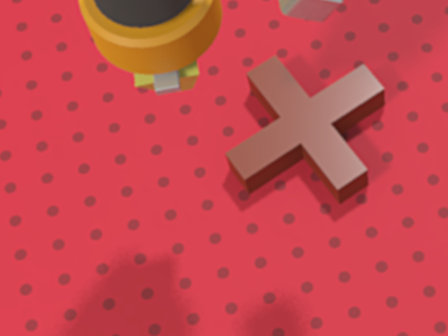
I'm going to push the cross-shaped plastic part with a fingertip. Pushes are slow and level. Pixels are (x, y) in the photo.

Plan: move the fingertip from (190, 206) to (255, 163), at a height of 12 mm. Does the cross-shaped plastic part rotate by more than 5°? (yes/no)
no

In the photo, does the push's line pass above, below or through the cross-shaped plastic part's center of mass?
Through it
